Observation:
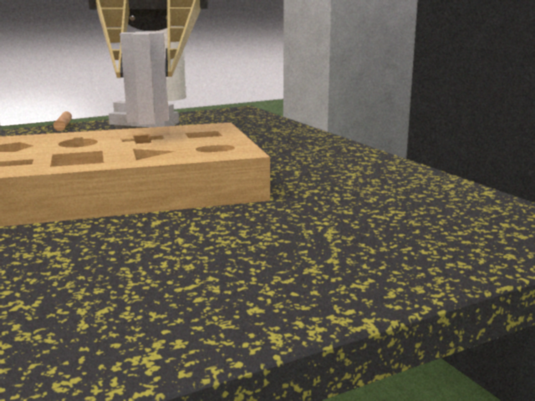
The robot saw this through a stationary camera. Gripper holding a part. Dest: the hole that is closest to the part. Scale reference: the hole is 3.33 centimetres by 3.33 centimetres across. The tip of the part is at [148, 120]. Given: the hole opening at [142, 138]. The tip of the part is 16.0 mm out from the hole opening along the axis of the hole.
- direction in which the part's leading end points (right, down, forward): [0.00, 0.95, 0.32]
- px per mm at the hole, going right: 1.2
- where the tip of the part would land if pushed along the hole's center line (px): [149, 139]
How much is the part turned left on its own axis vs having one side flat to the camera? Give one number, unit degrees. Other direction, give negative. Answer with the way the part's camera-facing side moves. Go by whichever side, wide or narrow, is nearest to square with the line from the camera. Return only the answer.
4
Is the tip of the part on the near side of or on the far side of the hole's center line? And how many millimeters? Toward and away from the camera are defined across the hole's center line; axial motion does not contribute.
Unclear from this view: probably between 10 mm to the near side and 6 mm to the far side. I'd look again from closer, or from another side.
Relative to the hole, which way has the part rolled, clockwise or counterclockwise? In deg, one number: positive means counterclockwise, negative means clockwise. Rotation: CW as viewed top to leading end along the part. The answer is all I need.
-9
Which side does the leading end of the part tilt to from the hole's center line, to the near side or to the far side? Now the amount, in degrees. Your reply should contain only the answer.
0°
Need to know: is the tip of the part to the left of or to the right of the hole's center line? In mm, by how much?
right, 6 mm
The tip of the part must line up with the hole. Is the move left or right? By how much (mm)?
left, 6 mm
